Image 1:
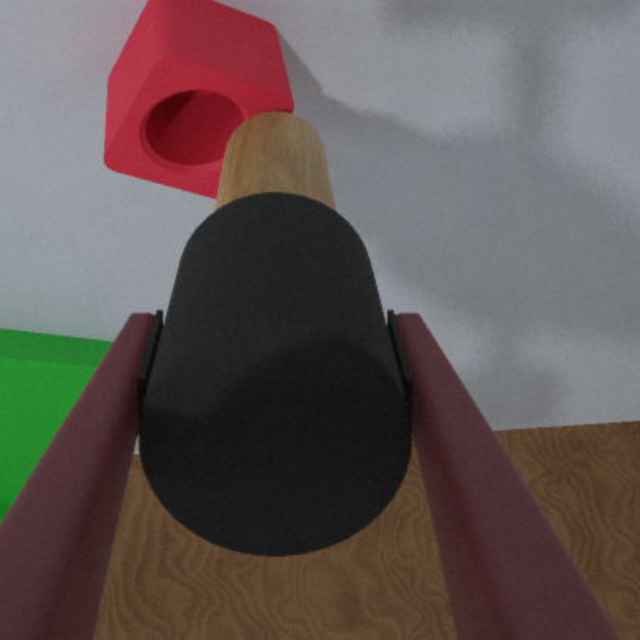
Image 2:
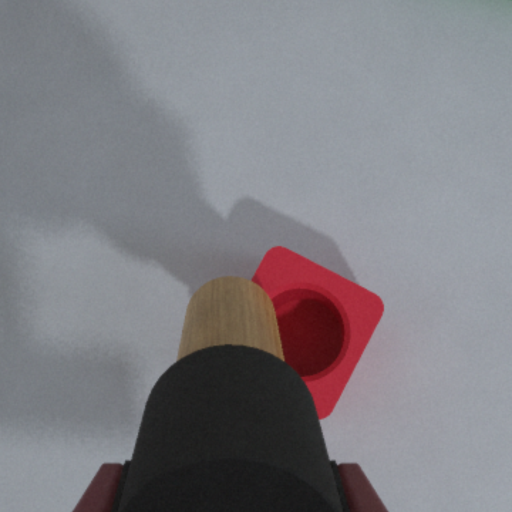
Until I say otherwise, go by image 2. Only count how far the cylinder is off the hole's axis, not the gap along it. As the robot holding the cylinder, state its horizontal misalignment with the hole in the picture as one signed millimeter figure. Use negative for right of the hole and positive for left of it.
+23.9 mm
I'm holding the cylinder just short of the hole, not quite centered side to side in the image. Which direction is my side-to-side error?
Leftward.
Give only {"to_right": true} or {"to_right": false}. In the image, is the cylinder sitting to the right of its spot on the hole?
{"to_right": false}
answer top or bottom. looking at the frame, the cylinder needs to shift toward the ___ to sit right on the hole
bottom
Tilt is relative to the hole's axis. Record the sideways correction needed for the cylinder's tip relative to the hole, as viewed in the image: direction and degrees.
Right, 7°
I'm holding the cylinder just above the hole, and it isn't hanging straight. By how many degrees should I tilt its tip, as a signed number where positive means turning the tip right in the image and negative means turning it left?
7°
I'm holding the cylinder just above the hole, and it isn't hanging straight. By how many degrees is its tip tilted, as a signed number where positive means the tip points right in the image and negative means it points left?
-7°
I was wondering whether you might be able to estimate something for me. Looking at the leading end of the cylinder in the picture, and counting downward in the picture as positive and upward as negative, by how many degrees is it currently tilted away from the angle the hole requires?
-24°
